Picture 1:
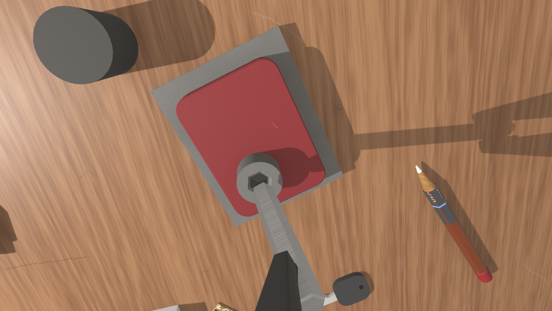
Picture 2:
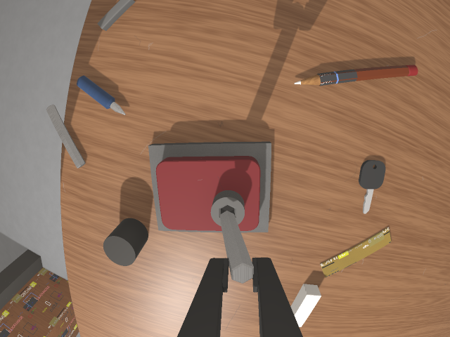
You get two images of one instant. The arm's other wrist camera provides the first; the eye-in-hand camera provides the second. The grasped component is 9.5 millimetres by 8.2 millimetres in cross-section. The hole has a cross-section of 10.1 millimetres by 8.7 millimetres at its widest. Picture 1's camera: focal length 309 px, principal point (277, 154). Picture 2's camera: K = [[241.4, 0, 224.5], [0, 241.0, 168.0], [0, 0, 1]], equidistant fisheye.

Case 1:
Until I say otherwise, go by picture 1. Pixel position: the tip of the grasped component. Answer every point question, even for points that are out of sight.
(262, 190)

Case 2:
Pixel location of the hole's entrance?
(259, 183)

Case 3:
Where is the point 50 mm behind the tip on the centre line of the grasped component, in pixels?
(297, 277)

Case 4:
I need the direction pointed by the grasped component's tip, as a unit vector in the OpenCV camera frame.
[-0.26, -0.41, 0.87]

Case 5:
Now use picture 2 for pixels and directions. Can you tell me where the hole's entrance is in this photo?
(227, 212)

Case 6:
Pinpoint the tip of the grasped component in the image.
(227, 217)

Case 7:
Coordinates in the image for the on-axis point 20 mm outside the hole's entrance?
(226, 228)

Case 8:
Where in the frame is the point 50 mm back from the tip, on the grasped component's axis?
(238, 259)

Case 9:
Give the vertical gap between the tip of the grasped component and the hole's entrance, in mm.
8.5 mm

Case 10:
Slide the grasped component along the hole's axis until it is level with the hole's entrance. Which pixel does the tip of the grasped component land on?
(227, 211)

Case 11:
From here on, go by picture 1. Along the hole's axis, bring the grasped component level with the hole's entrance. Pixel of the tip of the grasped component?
(261, 182)

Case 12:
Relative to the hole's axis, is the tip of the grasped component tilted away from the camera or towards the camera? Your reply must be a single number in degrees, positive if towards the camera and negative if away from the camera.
5

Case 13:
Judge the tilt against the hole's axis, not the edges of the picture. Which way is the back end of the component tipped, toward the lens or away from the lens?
Away from the lens

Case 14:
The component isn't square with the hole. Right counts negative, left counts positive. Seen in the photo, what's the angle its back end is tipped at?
-9°

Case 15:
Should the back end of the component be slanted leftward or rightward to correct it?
It should be slanted leftward.

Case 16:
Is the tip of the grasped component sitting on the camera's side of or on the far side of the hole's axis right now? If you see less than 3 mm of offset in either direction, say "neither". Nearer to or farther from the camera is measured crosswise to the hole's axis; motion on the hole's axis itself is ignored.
neither

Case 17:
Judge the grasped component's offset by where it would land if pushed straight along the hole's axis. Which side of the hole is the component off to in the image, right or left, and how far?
Right, 0.8 mm

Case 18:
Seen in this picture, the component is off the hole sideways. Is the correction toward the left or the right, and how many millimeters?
Toward the left, 0.8 mm
